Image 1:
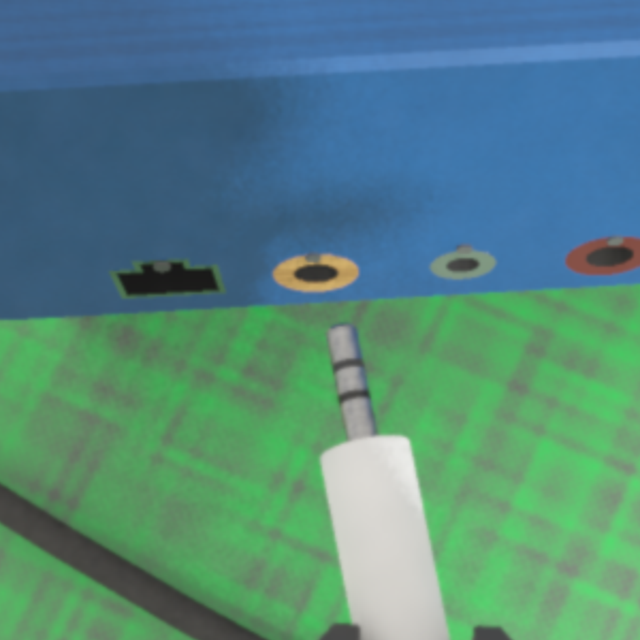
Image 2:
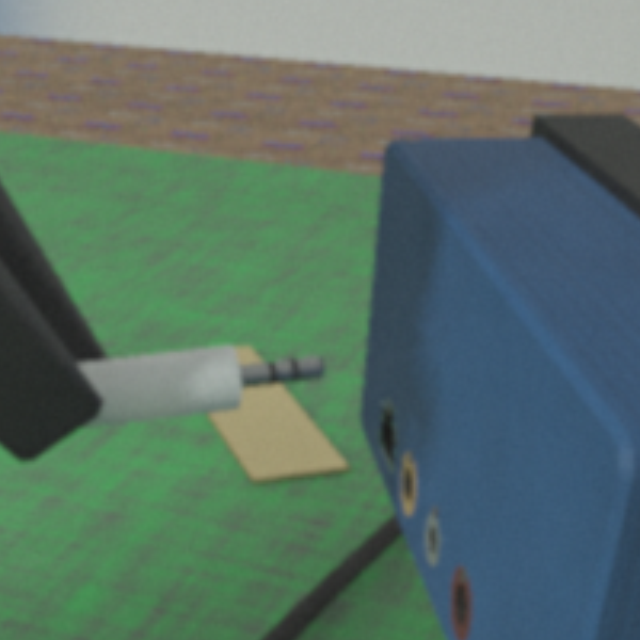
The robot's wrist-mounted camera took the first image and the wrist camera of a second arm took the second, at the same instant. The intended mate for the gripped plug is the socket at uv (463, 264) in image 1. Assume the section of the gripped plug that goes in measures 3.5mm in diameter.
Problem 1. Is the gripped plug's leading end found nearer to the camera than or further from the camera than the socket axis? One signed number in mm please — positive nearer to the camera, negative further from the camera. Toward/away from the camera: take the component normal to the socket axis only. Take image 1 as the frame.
+22.9
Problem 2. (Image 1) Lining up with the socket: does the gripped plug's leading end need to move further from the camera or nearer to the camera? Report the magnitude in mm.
further, 22.9 mm
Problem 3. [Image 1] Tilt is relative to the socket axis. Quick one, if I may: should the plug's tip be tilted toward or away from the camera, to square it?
Away
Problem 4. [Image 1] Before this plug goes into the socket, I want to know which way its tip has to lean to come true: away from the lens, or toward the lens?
Away from the lens
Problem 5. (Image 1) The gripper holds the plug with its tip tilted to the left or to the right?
The tip is tilted to the left.
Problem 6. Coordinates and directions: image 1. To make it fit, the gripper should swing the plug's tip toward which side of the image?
Right
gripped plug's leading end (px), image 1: [340, 327]
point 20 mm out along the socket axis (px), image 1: [474, 415]
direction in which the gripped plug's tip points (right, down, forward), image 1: [-0.20, -0.97, 0.15]
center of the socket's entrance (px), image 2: [432, 539]
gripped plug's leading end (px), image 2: [321, 367]
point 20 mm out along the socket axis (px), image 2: [306, 543]
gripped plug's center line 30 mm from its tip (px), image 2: [131, 390]
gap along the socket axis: 16.8 mm
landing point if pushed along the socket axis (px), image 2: [428, 364]
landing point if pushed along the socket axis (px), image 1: [332, 185]
